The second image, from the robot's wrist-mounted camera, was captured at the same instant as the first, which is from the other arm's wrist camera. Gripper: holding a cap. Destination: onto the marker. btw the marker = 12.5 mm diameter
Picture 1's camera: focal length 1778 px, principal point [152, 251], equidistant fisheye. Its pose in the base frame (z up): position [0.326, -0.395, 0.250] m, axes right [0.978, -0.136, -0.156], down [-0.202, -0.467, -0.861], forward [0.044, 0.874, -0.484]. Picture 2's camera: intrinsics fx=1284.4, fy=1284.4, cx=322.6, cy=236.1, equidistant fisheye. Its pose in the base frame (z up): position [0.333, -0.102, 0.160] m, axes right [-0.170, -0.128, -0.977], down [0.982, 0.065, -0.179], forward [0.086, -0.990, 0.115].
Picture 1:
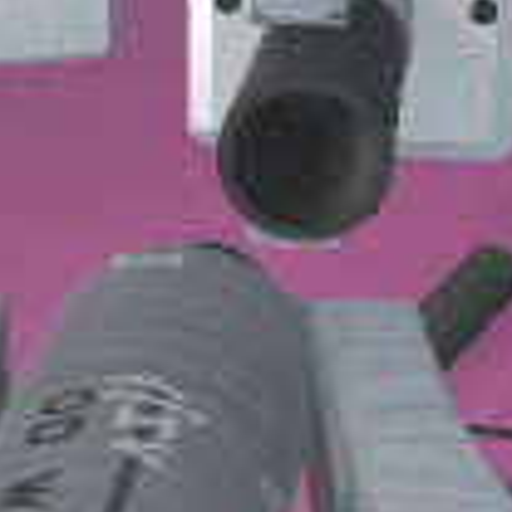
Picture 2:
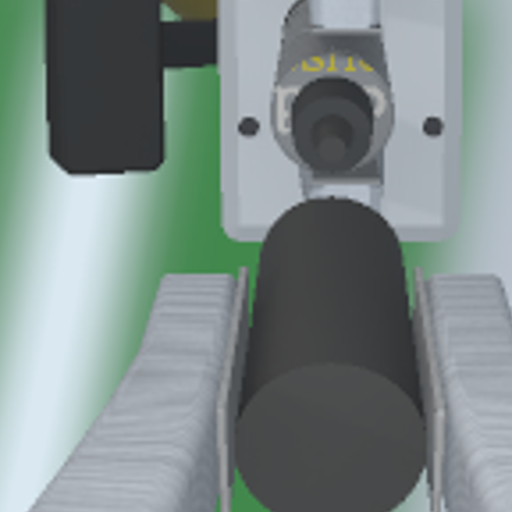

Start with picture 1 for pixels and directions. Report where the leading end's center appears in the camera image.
[303, 160]
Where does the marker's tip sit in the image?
[214, 278]
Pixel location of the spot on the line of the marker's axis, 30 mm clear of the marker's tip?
[256, 160]
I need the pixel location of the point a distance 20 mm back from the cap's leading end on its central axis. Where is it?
[320, 101]
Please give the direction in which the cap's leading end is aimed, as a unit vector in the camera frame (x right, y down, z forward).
[-0.16, 0.36, -0.92]
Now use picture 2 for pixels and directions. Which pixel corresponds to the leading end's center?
[331, 263]
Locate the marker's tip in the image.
[332, 149]
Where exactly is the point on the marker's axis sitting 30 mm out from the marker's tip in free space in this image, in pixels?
[332, 227]
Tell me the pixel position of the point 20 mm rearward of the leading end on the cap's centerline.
[331, 338]
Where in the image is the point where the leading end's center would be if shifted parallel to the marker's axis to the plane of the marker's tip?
[331, 179]
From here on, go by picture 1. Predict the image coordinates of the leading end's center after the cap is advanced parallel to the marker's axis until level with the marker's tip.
[270, 280]
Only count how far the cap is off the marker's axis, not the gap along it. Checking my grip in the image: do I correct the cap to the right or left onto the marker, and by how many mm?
Left, 4.2 mm
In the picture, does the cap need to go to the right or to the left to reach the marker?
It needs to go to the left.
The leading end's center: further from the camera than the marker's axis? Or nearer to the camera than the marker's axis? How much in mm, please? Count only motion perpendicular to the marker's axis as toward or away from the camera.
1.3 mm nearer
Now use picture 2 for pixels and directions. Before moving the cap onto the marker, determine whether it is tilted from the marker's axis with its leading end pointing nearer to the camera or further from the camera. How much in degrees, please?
0 deg
